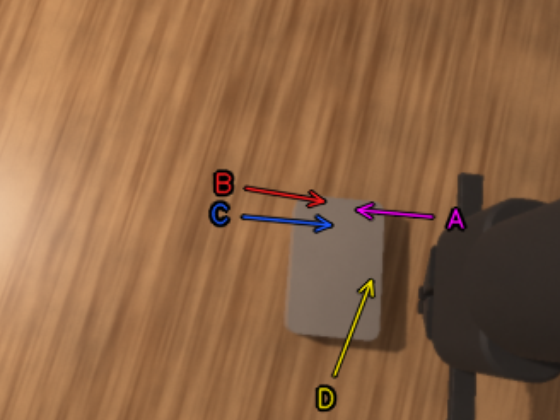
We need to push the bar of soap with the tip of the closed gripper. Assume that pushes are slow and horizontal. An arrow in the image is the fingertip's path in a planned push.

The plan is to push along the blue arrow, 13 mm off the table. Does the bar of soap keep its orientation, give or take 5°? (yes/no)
no
